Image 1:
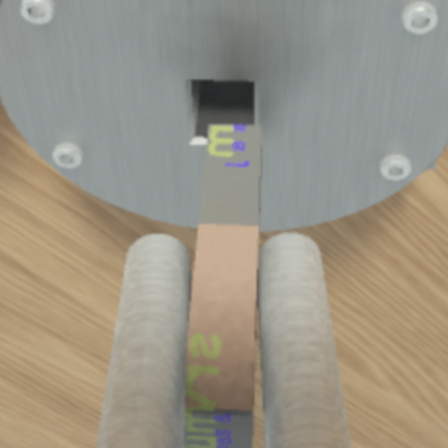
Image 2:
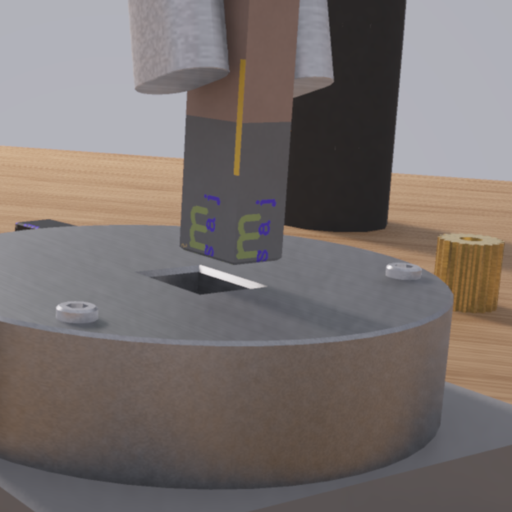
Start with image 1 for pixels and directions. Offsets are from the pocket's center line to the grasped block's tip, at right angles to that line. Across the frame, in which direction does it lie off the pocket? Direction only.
right
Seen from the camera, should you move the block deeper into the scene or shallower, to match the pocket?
Shallower
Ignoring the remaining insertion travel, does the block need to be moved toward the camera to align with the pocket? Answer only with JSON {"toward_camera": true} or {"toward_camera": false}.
{"toward_camera": true}
